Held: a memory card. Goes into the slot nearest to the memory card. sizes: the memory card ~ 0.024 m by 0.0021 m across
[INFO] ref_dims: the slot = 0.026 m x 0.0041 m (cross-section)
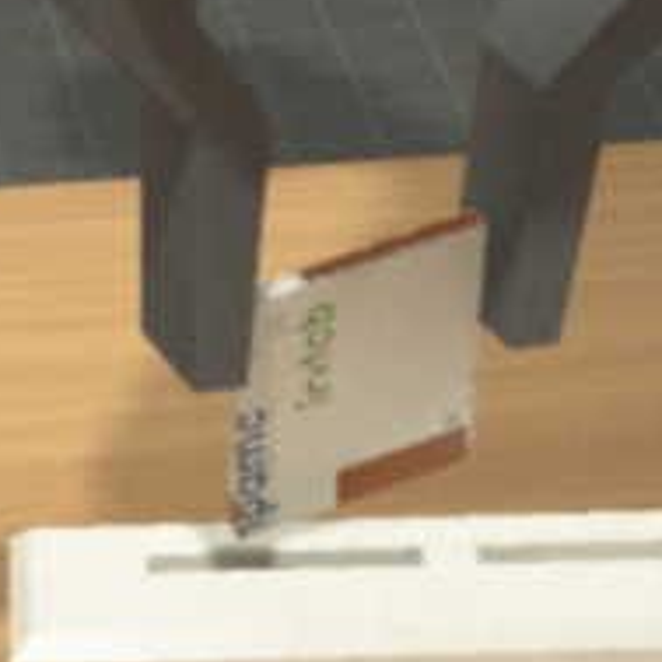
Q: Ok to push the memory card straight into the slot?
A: No. Tilt the memory card's top 21 deg away from the viewer, pivoting on its lower end. Roll it 21 deg clockwise, as seen from its top. Move the memory card 6.0 mm to the left and 6.3 mm toward the viewer. Then guide it straight in.

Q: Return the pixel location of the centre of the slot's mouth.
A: (285,556)

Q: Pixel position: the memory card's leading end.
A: (350,493)

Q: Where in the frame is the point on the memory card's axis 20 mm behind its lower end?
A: (354,349)

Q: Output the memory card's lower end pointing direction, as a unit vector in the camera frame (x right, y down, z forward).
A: [0.08, 0.56, 0.82]

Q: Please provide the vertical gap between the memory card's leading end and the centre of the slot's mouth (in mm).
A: 3.4

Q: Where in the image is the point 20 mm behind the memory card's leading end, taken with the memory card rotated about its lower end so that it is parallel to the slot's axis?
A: (356,301)

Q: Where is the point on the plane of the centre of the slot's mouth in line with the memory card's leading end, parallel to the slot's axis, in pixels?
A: (349,525)

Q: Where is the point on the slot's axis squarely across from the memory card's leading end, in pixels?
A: (286,525)
